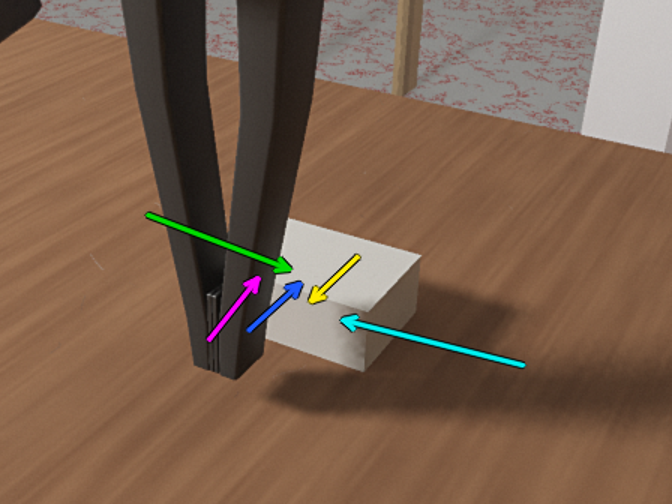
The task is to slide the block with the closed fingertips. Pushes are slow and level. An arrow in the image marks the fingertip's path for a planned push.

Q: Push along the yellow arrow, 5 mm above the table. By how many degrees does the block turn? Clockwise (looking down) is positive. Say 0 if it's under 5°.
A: 0
